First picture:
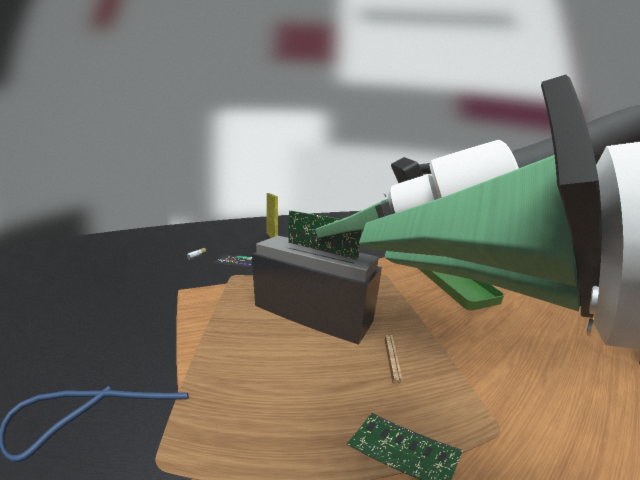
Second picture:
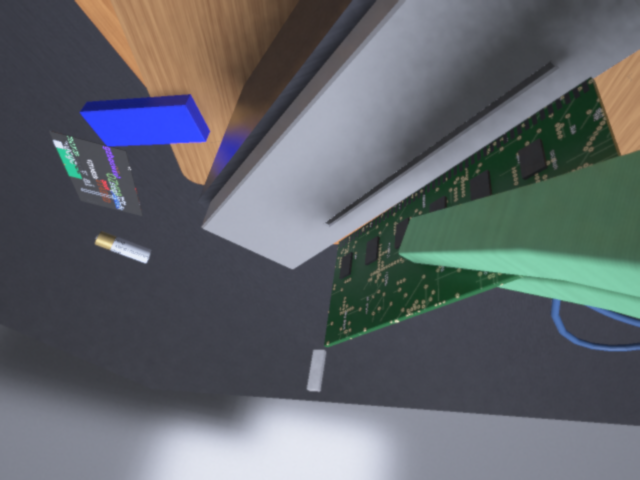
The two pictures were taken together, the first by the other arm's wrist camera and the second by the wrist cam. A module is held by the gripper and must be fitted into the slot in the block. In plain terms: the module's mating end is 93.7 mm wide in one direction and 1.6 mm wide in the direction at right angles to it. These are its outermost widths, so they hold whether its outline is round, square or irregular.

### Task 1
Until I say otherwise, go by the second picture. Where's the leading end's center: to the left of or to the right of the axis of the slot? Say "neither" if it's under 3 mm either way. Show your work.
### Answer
Leading end at (432, 182), slot at (410, 166)
Gap along the axis ≈ 7.9 mm
Pushed straight in, it lands at (432, 162)
Its miss has a component of 22.5 px to the right
Scale that way ≈ 3.26 px/mm
Offset = 22.5 / 3.26 = 6.9 mm
So: Right
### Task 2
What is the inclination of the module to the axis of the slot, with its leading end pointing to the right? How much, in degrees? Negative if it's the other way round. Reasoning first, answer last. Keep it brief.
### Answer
Leading end at (432, 182)
30 mm back along its center line: (433, 267)
If it were straight, that would be at (431, 268)
The difference has a component of 1.6 px to the right
At about 3.93 px/mm, that's 1.6 / 3.93 = 0.4 mm
Its back end leans asin(0.4 / 30) = 1° that way, so its leading end points to the left
So: -1
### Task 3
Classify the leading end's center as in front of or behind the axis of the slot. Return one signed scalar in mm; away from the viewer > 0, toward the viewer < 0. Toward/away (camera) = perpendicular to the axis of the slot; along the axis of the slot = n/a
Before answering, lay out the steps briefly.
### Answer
The second picture: leading end at (432, 182), slot at (410, 166)
The first picture: leading end at (320, 250), slot at (317, 254)
Let g be the gap along the axis, d the offset away from the second picture's camera, and s the offset to the right in the second picture
s ≈ 6.9 mm
In the second picture it looks 4.6 mm out along the axis: 0.73 g + 0.69 d - 0.02 s = 4.6
In the first picture it looks 5.3 mm out along the axis: 0.94 g - 0.1 d - 0.34 s = 5.3
Solving: g = 8.0 mm, d = -1.6 mm
So: -1.6
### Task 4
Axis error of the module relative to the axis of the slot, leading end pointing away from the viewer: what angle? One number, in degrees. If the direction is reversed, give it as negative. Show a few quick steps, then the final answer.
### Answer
If it were straight, the module would be seen about 49° from end-on
It's seen about 48° from end-on
Its back end leans 49 - 48 = 1° toward the viewer, so its leading end points away from the viewer
So: 1
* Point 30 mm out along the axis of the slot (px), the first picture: (318, 231)
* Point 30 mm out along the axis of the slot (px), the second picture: (406, 245)
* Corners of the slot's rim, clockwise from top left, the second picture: (327, 222), (542, 69), (547, 73), (331, 224)
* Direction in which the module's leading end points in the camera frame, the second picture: [0.14, -0.82, 0.55]
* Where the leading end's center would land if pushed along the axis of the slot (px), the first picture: (320, 256)
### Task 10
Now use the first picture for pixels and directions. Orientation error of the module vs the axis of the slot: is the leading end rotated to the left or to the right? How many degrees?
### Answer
Left, 1°
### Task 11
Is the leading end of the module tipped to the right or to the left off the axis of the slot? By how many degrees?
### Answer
Left, 1°
